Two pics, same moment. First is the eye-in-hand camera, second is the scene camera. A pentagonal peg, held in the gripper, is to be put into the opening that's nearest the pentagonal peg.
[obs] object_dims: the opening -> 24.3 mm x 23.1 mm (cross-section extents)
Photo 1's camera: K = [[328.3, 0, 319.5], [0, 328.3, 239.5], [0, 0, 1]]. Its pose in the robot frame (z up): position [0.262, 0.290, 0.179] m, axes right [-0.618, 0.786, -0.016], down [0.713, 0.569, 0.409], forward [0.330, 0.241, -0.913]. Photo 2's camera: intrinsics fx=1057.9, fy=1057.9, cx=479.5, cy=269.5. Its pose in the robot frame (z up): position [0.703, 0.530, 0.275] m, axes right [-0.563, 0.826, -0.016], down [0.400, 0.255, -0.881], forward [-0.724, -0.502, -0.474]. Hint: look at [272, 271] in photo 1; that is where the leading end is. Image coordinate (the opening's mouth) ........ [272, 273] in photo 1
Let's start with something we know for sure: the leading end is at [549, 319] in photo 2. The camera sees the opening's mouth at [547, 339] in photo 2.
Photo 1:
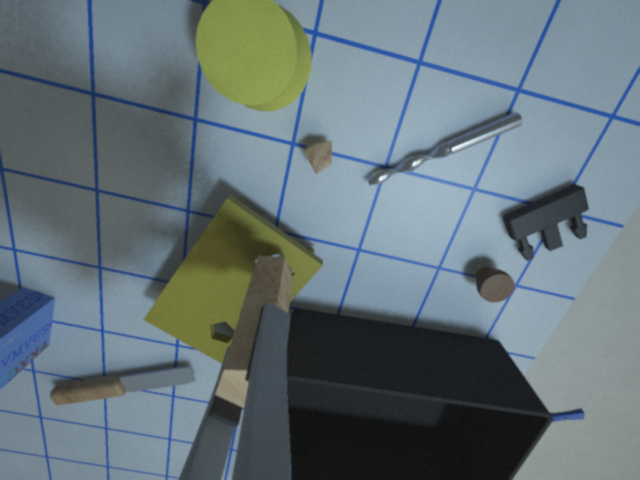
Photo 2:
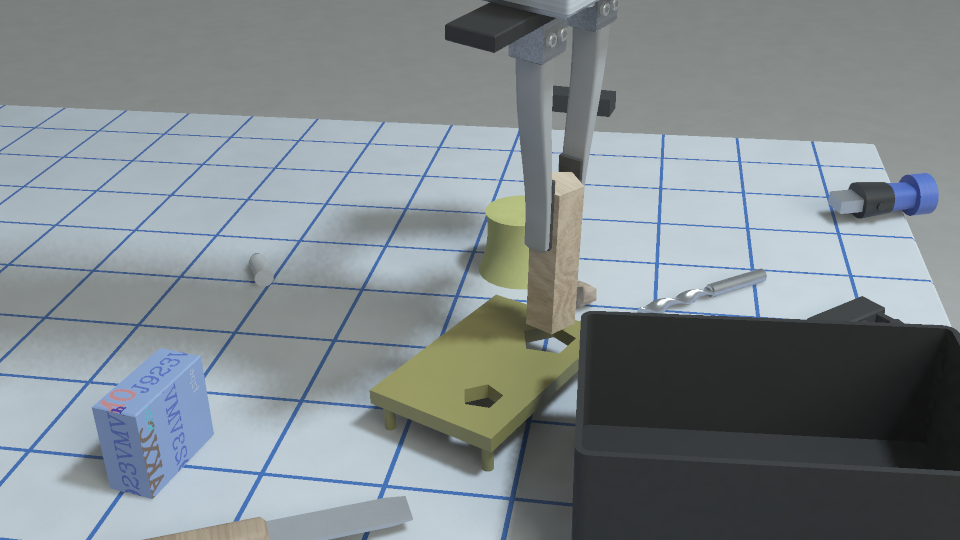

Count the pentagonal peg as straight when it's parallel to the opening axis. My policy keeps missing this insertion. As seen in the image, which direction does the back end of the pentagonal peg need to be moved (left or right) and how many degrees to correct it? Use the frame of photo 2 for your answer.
Left, 2 degrees

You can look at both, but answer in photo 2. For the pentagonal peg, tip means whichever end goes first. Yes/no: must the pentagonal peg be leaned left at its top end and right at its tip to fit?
yes

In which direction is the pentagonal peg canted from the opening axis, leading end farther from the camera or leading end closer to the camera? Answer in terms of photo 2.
Farther

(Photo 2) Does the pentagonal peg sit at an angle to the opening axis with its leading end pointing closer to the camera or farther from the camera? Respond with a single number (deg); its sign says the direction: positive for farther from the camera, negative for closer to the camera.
+5

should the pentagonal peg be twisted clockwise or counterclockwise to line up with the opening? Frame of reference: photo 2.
counterclockwise

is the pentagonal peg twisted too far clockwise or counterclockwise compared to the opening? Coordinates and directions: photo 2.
clockwise

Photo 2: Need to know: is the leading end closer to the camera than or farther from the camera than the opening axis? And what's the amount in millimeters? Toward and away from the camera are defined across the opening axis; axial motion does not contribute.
Farther, 5.5 mm

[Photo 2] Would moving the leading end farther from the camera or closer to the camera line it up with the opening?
Closer

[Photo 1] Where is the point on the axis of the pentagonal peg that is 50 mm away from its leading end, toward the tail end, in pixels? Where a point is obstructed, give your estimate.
[256, 343]

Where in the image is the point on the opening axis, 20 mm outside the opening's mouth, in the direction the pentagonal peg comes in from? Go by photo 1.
[266, 293]

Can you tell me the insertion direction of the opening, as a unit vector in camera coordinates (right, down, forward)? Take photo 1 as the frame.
[0.02, -0.41, 0.91]

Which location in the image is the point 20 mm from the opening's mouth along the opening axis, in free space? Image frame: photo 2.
[548, 300]

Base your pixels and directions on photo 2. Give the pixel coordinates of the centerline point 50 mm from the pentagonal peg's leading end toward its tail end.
[555, 224]

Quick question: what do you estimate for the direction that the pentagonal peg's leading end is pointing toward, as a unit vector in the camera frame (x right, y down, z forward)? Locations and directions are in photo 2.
[-0.01, 0.84, 0.55]

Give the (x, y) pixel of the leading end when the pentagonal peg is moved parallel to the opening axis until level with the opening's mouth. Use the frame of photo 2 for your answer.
[549, 332]

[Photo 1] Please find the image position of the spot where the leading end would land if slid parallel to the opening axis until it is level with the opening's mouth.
[274, 264]

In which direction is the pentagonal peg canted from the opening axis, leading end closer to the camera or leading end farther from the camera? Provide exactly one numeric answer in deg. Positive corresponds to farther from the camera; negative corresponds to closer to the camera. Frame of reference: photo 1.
-5

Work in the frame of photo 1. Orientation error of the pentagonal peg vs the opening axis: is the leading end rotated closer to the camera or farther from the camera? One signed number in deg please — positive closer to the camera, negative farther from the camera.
+5
